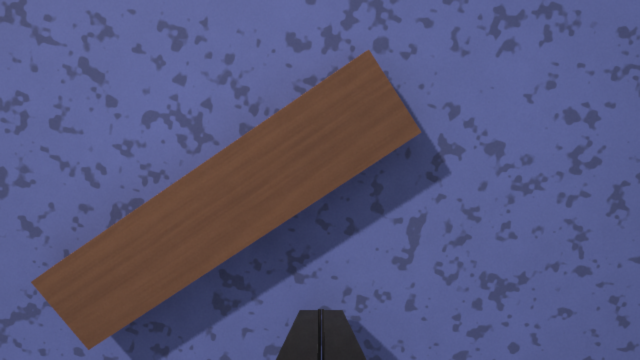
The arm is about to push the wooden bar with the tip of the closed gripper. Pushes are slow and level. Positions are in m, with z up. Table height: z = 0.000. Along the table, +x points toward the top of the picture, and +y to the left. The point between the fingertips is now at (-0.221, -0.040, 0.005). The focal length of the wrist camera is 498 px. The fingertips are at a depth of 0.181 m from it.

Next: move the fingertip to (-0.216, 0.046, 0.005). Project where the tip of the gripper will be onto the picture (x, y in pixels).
(83, 304)

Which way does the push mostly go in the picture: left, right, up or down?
left

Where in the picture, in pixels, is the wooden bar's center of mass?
(223, 204)

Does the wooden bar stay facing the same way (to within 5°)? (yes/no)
no

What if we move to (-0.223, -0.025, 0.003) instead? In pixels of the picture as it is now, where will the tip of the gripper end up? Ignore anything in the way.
(280, 320)

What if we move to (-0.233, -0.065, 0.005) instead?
(390, 346)
